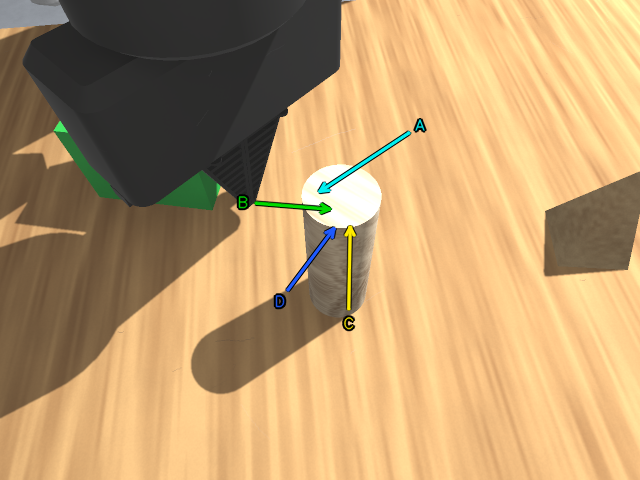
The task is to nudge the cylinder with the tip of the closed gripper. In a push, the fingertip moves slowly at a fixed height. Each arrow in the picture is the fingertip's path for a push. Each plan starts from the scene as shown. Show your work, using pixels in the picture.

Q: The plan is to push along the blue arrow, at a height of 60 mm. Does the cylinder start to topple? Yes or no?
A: Center of mass: (339, 251)
Path: (287, 290) to (333, 228)
The push is 60 mm up, and the edge of the base is 13 mm past the center of mass.
Tipping takes table friction over about 0.2, and most tables have more.
Answer: Yes

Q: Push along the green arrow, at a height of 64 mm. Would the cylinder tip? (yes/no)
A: Center of mass: (339, 251)
Path: (256, 203) to (329, 209)
The push is 64 mm up, and the edge of the base is 13 mm past the center of mass.
Tipping takes table friction over about 0.2, and most tables have more.
Answer: yes
